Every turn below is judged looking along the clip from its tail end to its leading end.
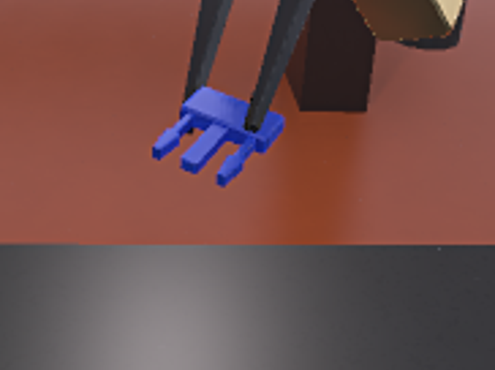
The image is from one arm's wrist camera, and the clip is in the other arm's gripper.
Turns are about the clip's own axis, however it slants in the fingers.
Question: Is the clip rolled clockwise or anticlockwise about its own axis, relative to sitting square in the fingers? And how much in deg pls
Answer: 29 degrees anticlockwise
